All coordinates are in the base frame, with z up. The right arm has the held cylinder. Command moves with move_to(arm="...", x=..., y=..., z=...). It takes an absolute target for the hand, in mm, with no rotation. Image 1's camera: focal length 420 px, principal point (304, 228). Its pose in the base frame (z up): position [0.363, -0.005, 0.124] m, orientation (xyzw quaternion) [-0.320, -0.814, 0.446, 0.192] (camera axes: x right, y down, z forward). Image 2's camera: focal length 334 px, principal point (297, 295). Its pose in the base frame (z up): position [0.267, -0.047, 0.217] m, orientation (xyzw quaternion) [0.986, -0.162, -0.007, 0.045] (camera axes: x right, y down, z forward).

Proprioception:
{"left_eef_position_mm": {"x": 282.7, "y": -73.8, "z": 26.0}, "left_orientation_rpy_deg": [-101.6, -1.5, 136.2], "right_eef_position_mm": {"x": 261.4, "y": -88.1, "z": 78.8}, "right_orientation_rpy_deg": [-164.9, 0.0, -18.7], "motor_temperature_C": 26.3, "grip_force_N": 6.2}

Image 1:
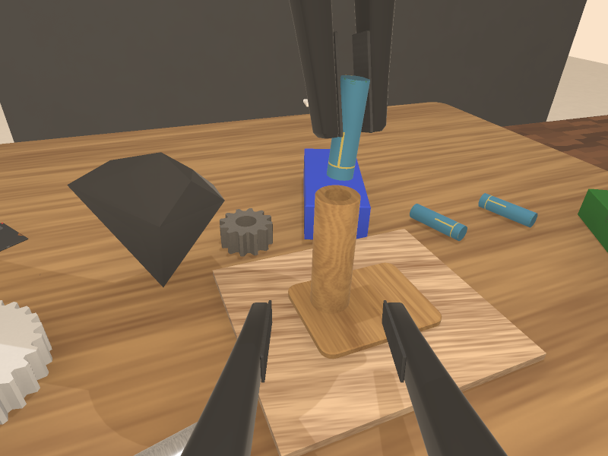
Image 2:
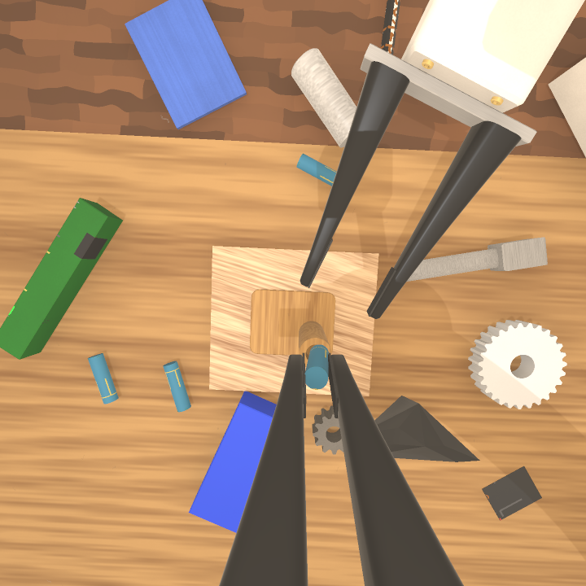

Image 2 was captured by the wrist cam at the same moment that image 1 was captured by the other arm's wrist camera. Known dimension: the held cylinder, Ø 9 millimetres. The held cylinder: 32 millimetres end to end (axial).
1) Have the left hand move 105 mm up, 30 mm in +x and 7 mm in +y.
move_to(arm="left", x=312.7, y=-66.8, z=131.0)
